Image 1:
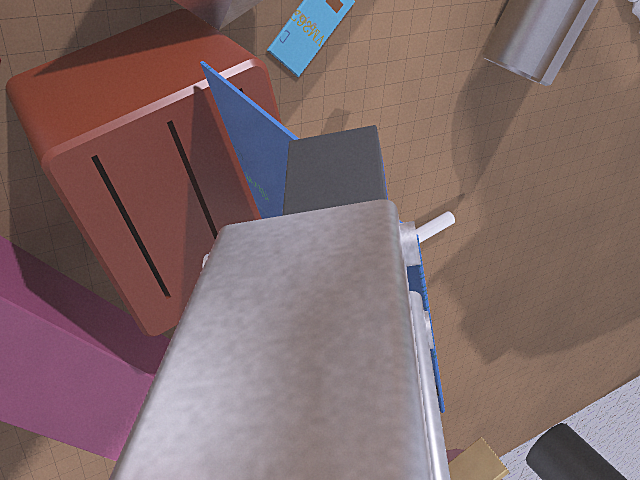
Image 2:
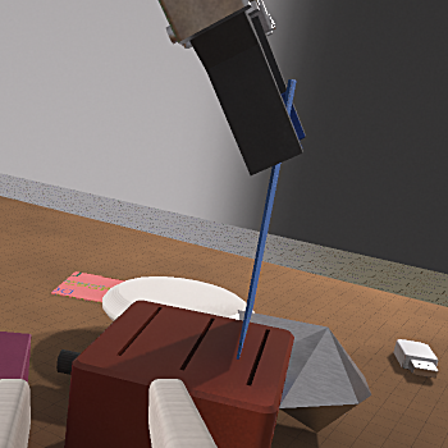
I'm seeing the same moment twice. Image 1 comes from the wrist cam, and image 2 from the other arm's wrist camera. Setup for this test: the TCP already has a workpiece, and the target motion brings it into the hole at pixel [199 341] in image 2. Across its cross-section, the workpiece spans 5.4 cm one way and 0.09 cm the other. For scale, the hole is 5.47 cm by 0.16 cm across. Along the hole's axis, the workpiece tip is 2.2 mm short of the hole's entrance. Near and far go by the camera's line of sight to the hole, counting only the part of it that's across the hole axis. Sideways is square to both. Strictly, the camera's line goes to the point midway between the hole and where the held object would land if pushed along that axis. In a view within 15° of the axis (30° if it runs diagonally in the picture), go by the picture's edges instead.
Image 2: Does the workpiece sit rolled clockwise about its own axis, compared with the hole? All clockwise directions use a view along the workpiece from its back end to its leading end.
No
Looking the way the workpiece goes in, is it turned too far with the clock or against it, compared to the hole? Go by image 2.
Against it
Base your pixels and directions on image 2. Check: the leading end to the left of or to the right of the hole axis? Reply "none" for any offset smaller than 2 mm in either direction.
Right
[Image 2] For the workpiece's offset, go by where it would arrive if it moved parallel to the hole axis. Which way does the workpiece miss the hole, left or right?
right
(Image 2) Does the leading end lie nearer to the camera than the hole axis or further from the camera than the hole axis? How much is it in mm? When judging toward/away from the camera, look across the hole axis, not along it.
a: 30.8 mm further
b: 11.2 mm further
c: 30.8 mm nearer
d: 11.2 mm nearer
b
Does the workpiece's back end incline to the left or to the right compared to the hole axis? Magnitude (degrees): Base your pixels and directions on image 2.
0°
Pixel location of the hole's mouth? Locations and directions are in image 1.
(201, 201)
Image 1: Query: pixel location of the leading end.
(234, 147)
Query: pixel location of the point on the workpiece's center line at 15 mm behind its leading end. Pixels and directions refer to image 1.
(259, 170)
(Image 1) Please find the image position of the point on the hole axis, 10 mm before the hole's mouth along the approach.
(215, 217)
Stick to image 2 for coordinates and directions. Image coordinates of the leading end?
(245, 332)
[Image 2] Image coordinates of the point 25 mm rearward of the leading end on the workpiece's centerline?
(257, 265)
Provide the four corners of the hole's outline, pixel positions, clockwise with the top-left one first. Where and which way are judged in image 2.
(210, 318), (214, 319), (184, 369), (179, 368)
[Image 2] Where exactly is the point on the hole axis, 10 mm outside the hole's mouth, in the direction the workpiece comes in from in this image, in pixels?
(203, 314)
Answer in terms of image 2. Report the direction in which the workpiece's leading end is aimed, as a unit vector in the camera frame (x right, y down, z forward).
[-0.10, 0.93, 0.35]
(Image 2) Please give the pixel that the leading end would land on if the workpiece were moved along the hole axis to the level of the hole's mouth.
(244, 338)
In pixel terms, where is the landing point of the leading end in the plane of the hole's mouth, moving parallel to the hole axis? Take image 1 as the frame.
(231, 144)
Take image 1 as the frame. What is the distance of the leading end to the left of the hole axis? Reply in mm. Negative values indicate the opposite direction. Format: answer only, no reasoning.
-17.3
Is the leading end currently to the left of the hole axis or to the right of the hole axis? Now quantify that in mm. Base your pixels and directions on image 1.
17.3 mm right
